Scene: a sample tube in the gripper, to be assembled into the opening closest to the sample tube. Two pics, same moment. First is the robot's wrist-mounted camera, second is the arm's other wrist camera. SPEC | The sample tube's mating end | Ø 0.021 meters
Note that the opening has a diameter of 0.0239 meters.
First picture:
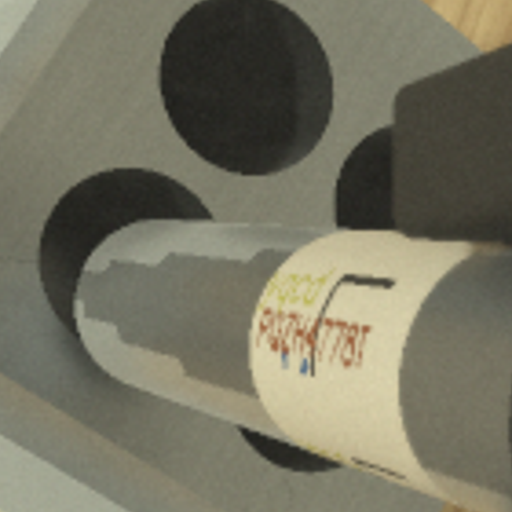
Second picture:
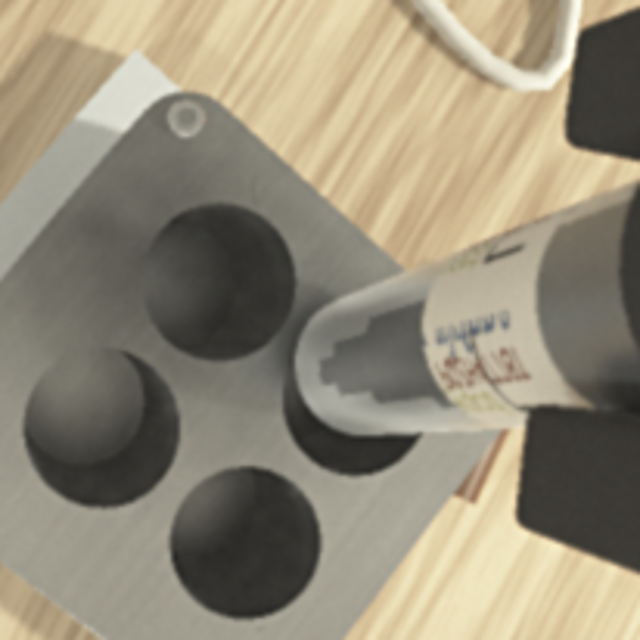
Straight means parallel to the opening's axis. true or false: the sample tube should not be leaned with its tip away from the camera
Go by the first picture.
true

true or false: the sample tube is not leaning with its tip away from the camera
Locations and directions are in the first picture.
false

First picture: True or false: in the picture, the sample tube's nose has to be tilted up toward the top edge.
False
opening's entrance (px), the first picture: (135, 262)
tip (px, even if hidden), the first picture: (158, 304)
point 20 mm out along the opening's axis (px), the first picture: (186, 250)
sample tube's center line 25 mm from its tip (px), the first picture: (226, 318)
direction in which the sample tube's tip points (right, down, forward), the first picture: [-0.50, -0.11, 0.86]
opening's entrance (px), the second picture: (357, 400)
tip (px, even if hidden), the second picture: (360, 365)
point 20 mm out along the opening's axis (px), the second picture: (393, 410)
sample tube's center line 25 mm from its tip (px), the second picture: (411, 354)
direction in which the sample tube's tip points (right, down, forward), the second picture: [-0.48, 0.11, 0.87]
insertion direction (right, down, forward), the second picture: [-0.46, 0.00, 0.89]
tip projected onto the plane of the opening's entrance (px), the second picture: (352, 364)
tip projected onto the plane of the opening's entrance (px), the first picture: (146, 306)
